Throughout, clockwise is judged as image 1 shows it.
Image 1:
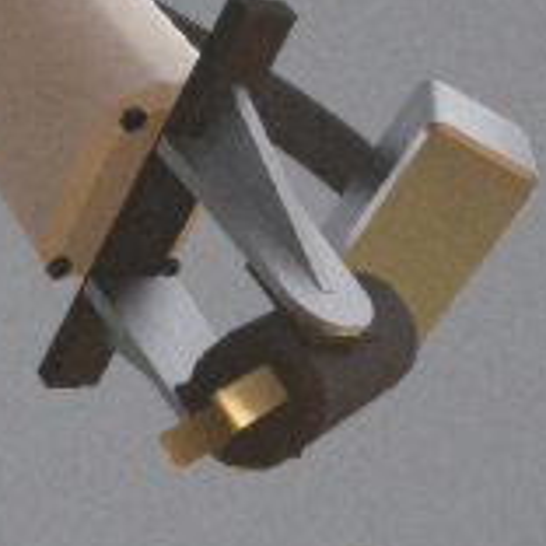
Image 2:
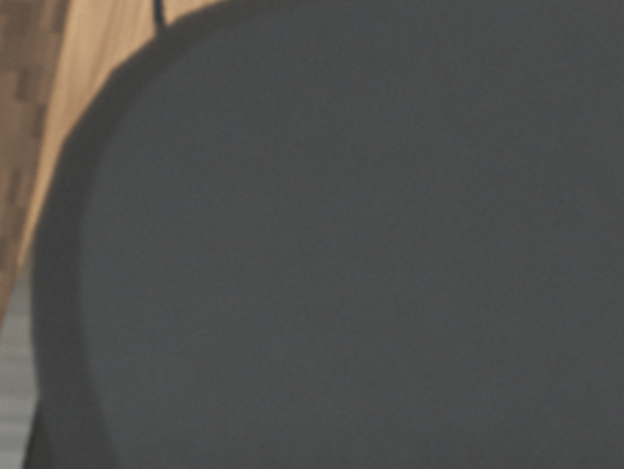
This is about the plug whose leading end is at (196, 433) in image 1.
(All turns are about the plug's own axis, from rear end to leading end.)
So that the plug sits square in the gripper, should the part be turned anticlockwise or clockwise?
anticlockwise

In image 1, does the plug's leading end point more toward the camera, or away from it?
toward

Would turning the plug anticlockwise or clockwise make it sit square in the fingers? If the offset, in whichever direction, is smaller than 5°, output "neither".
anticlockwise
